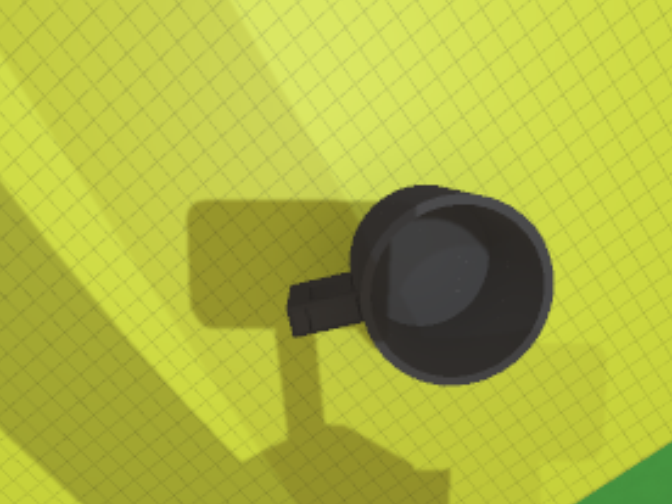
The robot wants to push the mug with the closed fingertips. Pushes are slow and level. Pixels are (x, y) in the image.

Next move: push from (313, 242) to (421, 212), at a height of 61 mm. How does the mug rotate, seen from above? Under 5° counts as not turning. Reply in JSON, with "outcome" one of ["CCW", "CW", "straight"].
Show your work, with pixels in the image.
In the image, it goes mostly right.
The center of mass is at (420, 276). Projected to the push's height, it's at (429, 287).
The push's line passes above the center of mass.
Pushing right, above the center of mass, turns it clockwise.
Answer: {"outcome": "CW"}
